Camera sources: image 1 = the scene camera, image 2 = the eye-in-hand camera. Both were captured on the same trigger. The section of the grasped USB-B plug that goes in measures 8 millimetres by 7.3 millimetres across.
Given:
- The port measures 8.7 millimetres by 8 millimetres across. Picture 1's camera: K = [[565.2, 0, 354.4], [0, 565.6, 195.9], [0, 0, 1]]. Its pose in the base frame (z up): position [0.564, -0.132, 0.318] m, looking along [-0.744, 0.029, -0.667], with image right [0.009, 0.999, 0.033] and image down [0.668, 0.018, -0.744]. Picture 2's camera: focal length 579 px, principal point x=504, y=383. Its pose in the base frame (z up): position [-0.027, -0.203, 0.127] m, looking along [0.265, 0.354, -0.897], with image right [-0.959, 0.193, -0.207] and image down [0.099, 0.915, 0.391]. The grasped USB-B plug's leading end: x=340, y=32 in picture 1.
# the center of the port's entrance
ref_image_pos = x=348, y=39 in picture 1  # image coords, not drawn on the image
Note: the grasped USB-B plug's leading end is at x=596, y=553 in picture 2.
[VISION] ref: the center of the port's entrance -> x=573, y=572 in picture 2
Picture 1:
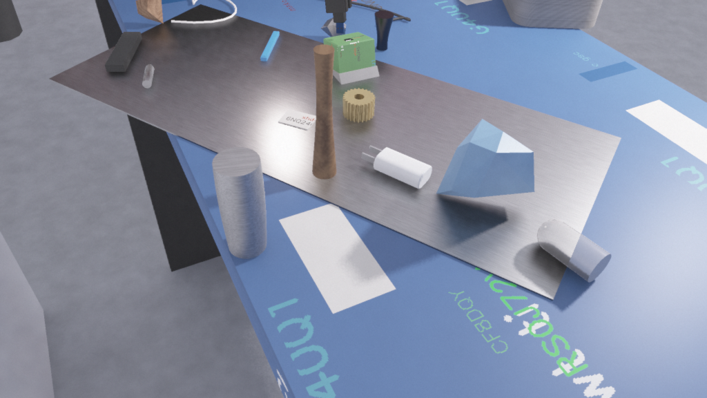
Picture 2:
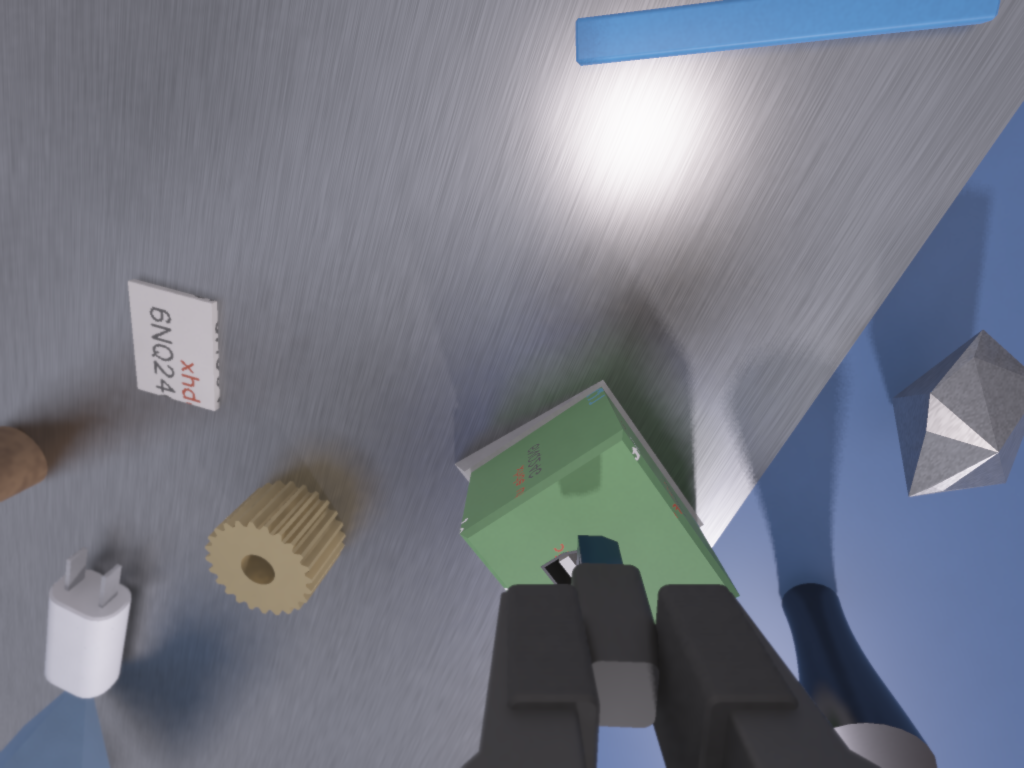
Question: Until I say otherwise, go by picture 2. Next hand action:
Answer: Turn the grasped USB-B plug 36 degrees counterclockwise, as seen from its tail end. Shift the grasped USB-B plug 5.1 mm left and 7.8 mm to the far side. Then slide it straight in.
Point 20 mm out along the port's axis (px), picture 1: x=347, y=20
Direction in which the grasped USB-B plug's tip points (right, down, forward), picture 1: [0.05, 0.85, 0.53]
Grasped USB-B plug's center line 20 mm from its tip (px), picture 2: x=610, y=629
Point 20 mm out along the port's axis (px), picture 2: x=584, y=643
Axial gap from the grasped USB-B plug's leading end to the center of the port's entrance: 6.9 mm
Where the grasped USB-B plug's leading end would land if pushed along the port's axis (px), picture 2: x=592, y=534
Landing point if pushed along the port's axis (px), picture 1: x=341, y=39
